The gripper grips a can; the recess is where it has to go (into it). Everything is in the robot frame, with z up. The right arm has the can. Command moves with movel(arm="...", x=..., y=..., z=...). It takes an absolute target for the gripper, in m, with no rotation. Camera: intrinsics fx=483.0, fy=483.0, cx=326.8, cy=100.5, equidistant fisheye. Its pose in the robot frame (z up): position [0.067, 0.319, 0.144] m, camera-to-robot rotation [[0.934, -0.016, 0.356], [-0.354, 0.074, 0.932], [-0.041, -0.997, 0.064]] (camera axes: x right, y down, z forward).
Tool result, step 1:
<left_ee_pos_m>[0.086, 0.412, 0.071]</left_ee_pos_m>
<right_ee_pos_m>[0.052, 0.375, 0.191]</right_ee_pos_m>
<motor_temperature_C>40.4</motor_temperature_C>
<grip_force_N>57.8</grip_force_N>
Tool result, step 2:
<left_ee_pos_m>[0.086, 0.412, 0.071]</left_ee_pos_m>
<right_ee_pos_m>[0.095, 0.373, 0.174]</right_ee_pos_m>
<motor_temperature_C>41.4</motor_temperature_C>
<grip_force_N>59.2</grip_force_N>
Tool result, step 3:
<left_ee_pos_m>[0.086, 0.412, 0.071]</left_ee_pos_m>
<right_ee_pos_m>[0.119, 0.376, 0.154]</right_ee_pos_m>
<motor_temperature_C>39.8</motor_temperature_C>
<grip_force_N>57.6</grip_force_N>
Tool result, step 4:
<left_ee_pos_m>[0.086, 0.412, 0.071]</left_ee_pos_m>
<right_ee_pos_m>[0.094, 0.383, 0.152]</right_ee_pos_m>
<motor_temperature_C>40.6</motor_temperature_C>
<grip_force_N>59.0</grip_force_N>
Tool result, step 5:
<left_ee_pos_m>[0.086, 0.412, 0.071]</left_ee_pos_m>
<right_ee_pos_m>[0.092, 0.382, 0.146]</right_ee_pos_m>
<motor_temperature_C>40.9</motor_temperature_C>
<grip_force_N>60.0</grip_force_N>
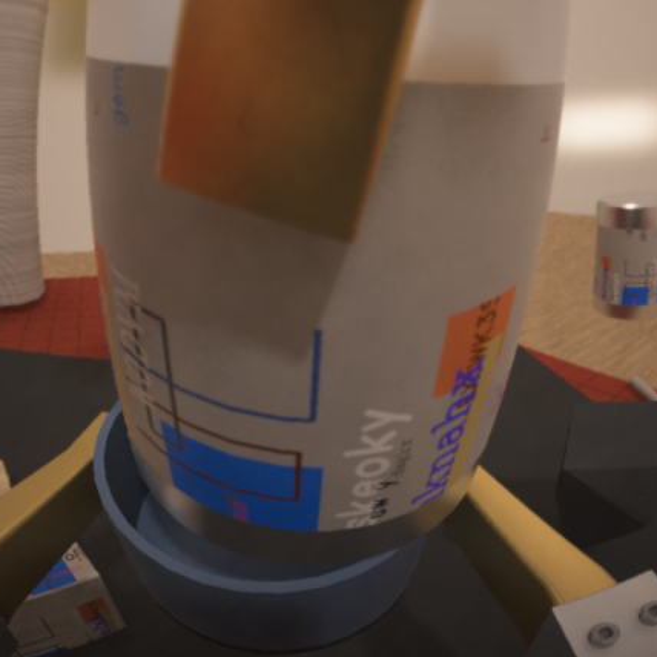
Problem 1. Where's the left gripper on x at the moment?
0.086 m

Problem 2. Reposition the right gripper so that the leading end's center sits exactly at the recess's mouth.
movel(arm="right", x=0.085, y=0.388, z=0.139)
